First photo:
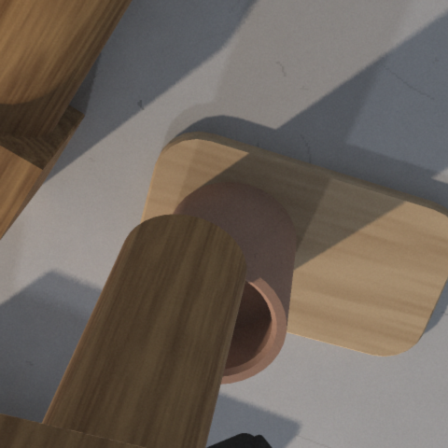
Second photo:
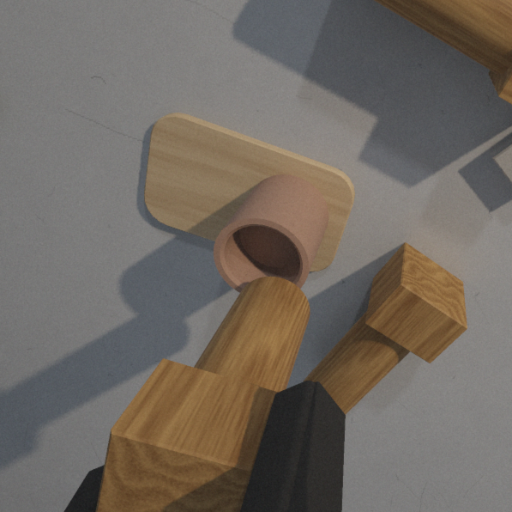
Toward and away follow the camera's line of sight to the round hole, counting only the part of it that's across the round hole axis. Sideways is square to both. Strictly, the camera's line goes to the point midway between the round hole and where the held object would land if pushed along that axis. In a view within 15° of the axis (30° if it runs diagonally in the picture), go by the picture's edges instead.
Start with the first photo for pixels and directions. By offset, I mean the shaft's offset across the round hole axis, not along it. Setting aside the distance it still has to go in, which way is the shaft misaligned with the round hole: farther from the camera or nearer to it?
Nearer
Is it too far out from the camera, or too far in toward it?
Too far in toward the camera, 14.2 mm.
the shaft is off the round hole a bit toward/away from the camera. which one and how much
toward, 14.2 mm
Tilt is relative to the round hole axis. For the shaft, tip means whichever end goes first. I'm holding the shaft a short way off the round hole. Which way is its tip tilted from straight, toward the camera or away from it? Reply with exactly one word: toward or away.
toward
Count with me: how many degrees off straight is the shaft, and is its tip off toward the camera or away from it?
7.5 degrees, toward the camera.
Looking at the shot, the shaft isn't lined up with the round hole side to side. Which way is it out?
Left
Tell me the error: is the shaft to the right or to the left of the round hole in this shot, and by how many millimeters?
To the left, 8.2 millimeters
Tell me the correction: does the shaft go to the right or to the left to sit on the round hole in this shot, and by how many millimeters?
To the right, 8.2 millimeters
